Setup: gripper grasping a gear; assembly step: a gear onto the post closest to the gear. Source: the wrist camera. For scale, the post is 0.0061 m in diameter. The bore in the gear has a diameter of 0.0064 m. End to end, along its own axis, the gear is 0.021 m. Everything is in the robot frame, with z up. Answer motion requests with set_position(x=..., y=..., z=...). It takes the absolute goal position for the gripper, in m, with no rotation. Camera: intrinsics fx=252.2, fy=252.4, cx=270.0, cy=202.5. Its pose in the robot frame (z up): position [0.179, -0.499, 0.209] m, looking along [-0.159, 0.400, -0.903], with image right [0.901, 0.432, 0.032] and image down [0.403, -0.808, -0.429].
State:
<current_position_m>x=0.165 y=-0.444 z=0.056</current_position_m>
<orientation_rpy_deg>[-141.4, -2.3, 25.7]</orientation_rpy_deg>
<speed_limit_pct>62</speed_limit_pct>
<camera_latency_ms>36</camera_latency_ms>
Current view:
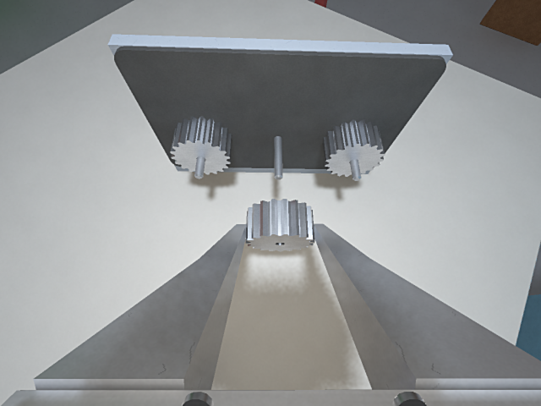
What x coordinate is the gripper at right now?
0.165 m
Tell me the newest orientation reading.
[-141.4, -2.3, 25.7]
